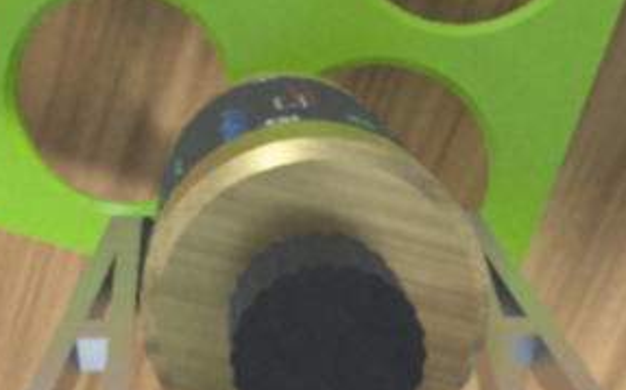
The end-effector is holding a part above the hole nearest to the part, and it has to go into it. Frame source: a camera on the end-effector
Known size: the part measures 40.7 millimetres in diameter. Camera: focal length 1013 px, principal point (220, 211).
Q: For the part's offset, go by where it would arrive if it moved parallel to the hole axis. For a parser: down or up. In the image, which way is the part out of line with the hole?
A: up

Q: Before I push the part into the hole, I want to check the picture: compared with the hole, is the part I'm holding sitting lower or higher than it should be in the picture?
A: higher

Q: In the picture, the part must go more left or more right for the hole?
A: More right

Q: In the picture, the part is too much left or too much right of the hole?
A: Too much left

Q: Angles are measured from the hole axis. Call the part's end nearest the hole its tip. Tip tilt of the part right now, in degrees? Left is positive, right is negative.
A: +8°

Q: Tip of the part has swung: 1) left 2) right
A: 1

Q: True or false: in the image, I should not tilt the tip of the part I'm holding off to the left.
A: True
